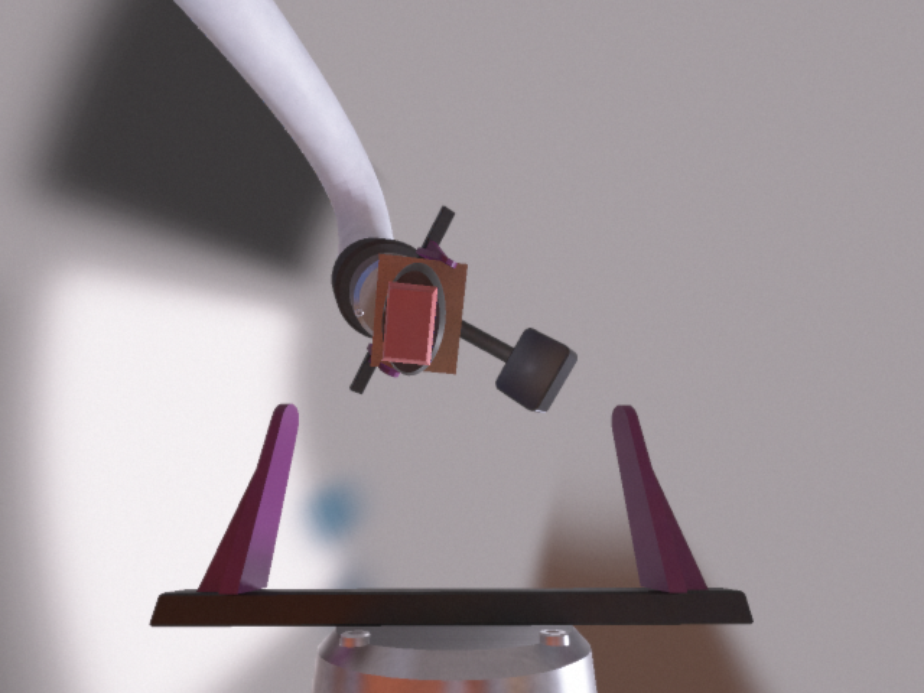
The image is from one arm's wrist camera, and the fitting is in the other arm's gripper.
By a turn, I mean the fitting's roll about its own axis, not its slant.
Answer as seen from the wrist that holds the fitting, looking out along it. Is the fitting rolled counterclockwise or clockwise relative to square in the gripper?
Clockwise
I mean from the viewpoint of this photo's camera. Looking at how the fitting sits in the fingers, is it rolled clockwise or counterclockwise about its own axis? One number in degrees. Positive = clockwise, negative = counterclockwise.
-21.9
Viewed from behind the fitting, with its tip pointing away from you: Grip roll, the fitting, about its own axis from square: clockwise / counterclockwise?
Clockwise
